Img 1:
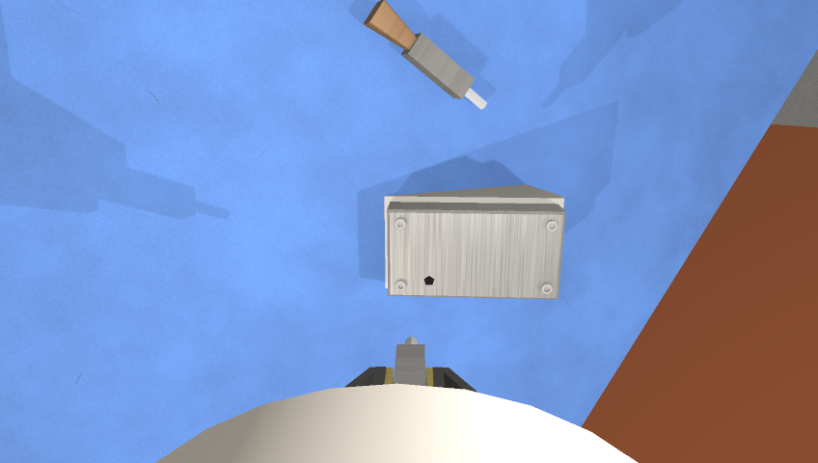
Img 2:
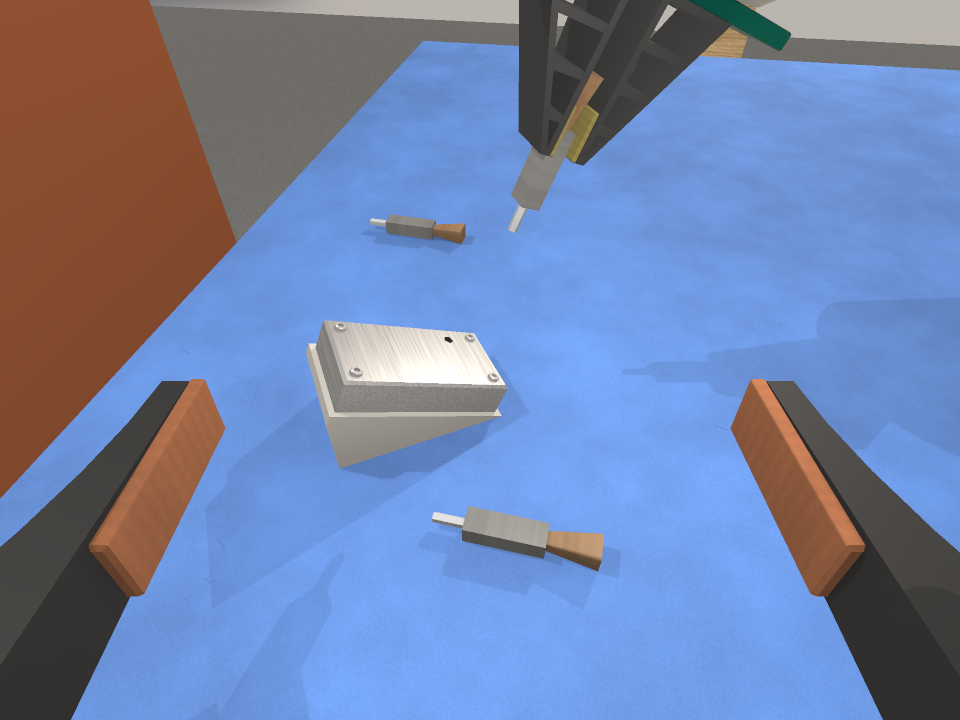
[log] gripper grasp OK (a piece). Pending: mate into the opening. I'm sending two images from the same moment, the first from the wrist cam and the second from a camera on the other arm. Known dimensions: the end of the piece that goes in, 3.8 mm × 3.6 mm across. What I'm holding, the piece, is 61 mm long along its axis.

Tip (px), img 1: (411, 341)
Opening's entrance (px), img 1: (429, 280)
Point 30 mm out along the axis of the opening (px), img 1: (427, 311)
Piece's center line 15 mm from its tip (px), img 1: (410, 364)
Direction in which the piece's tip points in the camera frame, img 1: [0.02, -0.24, 0.97]
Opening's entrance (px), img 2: (448, 339)
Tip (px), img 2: (512, 230)
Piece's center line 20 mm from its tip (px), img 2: (533, 183)
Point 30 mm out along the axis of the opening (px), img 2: (473, 283)
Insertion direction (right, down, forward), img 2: [-0.38, 0.76, 0.53]
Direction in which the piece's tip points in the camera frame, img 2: [-0.37, 0.73, 0.57]
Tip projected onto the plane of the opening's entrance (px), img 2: (459, 343)
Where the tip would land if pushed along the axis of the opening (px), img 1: (418, 275)

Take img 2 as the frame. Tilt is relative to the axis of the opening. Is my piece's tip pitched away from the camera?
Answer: Yes.

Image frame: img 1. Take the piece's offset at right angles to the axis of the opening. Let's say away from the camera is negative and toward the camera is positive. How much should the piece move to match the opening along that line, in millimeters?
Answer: -2 mm

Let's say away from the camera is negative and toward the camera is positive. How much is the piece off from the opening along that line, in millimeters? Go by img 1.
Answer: +2 mm
